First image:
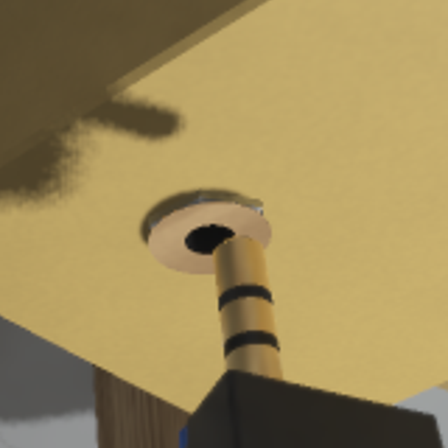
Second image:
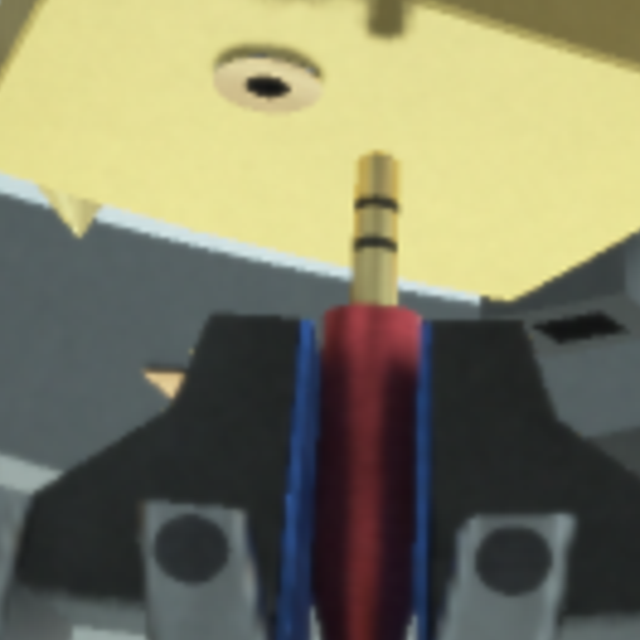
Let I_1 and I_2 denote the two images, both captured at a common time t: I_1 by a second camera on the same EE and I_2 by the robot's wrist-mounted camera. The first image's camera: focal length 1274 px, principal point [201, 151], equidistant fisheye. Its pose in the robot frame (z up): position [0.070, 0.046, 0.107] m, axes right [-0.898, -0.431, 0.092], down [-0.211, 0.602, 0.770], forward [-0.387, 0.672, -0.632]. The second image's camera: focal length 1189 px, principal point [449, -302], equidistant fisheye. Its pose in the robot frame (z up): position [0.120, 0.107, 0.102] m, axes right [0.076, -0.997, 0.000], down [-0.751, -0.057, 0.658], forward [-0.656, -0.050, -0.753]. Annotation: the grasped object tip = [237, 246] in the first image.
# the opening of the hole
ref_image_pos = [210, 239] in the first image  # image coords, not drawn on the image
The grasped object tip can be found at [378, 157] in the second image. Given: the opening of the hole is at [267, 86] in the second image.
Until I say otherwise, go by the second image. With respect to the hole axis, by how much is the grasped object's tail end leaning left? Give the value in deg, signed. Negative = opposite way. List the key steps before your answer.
Tip at [378, 157]
30 mm back along its center line: [366, 524]
If it were straight, that would be at [366, 524]
The difference has a component of 0.0 px right
At about 14.58 px/mm, that's 0.0 / 14.58 = 0.0 mm
Its tail end leans asin(0.0 / 30) = 0° that way
So: 0
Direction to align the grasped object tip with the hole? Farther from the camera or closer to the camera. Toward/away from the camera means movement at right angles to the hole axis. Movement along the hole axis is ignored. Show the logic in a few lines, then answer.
The second image: tip at [378, 157], hole at [267, 86]
The first image: tip at [237, 246], hole at [210, 239]
Let g be the gap along the axis, d the offset away from the second image's camera, and s the offset to the right in the second image
s ≈ 9.6 mm
In the second image it looks 4.8 mm out along the axis: 0.87 g + 0.49 d - 0.03 s = 4.8
In the first image it looks 1.8 mm across the axis (right is positive): 0.84 d + 0.54 s = 1.8
Solving: g = 8.1 mm, d = -4.0 mm
So: farther
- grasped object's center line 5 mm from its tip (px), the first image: [246, 309]
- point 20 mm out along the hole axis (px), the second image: [246, 301]
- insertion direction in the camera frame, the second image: [0.00, -0.66, 0.75]
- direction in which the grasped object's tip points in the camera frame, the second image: [0.00, -0.66, 0.75]
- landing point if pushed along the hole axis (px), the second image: [381, 72]
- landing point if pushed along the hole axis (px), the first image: [225, 153]
